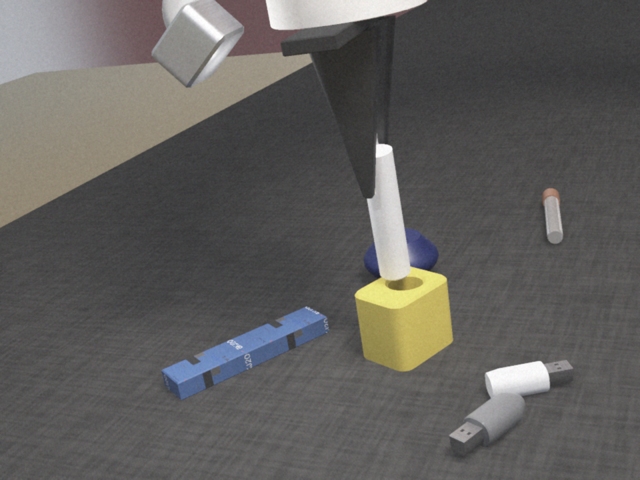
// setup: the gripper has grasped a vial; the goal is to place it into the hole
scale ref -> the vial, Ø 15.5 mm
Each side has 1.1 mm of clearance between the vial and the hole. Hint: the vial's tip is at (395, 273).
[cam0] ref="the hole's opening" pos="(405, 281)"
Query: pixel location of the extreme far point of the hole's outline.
(404, 274)

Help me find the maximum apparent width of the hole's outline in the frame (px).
35

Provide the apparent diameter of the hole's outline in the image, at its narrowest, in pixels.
15

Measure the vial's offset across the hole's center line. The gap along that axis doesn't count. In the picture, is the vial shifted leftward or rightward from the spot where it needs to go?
It's shifted leftward.

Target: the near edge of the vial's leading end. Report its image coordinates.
(396, 280)

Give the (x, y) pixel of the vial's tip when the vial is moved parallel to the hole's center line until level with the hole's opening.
(396, 280)

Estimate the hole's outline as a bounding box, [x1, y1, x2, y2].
[387, 274, 422, 289]

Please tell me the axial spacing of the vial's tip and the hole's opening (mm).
4.0

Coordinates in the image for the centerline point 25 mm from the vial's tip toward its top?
(388, 229)

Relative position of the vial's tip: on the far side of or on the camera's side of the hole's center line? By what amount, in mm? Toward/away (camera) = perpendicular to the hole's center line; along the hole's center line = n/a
2.7 mm to the far side

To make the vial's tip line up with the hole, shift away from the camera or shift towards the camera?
towards

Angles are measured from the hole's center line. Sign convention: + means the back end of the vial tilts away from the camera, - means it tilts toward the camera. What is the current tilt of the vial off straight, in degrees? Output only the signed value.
-6

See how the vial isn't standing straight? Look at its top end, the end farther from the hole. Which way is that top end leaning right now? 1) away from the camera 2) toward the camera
2

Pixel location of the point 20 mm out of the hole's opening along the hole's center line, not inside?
(400, 245)

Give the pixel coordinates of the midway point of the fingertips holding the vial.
(375, 188)
